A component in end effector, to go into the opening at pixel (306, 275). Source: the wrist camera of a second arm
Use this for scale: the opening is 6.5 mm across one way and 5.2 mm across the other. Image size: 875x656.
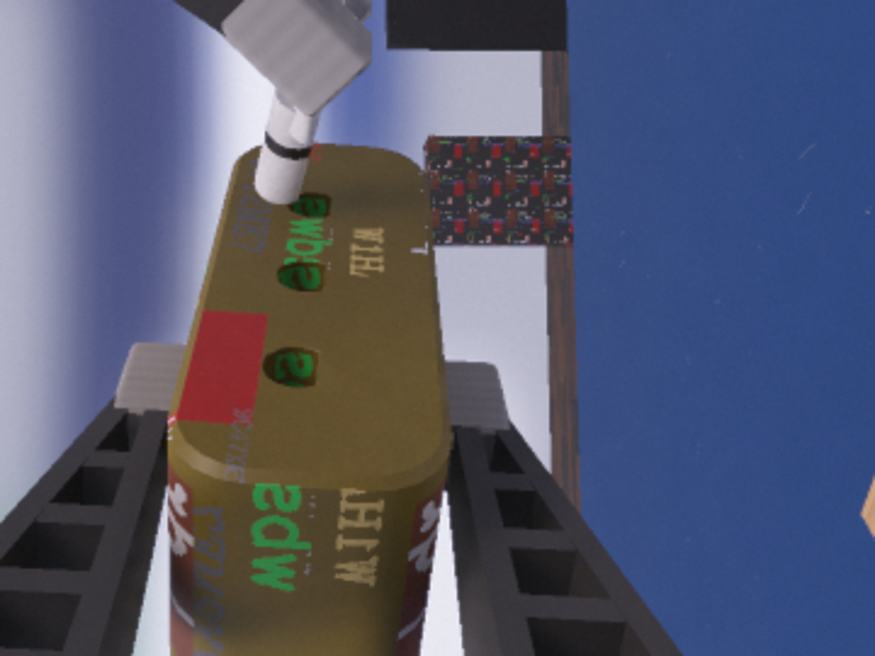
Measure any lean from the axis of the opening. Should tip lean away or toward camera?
toward

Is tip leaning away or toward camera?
away

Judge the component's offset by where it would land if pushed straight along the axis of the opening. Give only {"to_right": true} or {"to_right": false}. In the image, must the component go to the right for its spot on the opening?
{"to_right": true}

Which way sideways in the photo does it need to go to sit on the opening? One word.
right

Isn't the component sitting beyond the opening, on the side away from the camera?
Yes

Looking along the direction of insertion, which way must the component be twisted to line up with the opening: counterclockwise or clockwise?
clockwise

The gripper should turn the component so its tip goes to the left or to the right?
So the tip goes to the right.
